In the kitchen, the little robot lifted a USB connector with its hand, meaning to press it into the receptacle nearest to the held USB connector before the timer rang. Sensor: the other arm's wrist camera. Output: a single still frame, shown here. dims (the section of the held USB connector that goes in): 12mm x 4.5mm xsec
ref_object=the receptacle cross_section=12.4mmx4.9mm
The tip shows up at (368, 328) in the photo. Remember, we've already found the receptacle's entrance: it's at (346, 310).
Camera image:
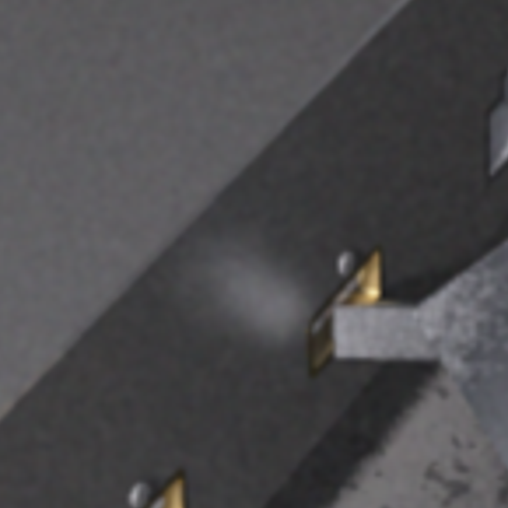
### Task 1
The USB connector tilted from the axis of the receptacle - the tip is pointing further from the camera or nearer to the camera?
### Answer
Further

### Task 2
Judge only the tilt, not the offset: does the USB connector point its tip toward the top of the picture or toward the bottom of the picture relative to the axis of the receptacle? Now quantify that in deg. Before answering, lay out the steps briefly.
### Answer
Tip at (368, 328)
10 mm back along its center line: (466, 329)
If it were straight, that would be at (469, 358)
The difference has a component of 27.3 px toward the top of the picture
At about 11.5 px/mm, that's 27.3 / 11.5 = 2.4 mm
Its rear end leans asin(2.4 / 10) = 14° that way, so its tip points toward the bottom of the picture
Final answer: Down, 14°

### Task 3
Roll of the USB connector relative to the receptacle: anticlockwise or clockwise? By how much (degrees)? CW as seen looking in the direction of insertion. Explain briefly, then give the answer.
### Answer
Across its tip, its midline runs from (368, 302) to (369, 353)
Matched to the receptacle, that would run from (361, 306) to (375, 349)
So it's rolled about 30° clockwise
Final answer: Clockwise, 30°

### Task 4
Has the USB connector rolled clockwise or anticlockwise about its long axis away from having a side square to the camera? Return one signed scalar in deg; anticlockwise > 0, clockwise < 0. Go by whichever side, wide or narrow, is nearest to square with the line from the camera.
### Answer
4

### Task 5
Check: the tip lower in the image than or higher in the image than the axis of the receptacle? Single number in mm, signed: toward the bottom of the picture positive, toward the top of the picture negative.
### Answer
0.9

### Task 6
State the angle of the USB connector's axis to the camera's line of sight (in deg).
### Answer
59°

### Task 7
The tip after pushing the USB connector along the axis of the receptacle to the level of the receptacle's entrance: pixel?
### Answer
(343, 320)

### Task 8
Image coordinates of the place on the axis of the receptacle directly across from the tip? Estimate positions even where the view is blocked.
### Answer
(370, 318)
